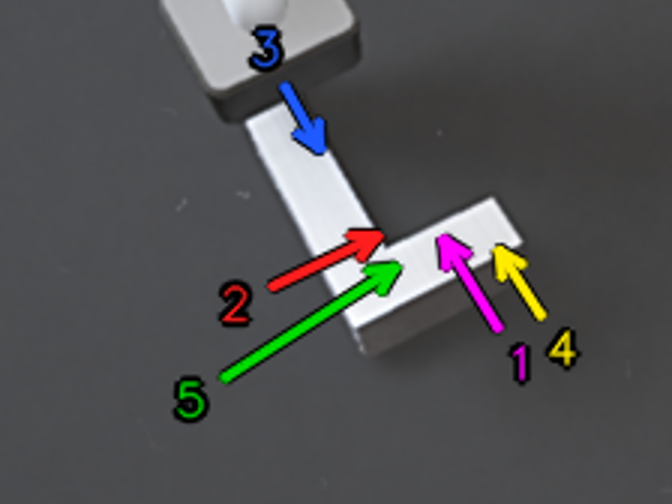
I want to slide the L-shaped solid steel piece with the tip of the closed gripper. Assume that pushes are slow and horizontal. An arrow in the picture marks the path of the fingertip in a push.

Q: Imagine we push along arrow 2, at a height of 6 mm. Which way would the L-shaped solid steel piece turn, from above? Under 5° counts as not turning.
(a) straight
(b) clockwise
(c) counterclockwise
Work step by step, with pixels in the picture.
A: The push goes from [272, 286] to [377, 236].
In the picture, it goes mostly right.
The center of mass is at [364, 232]. Projected to the push's height, it's at [367, 241].
The push's line passes through the center of mass.
Pushing right, through the center of mass, slides it with almost no turn.
Answer: a
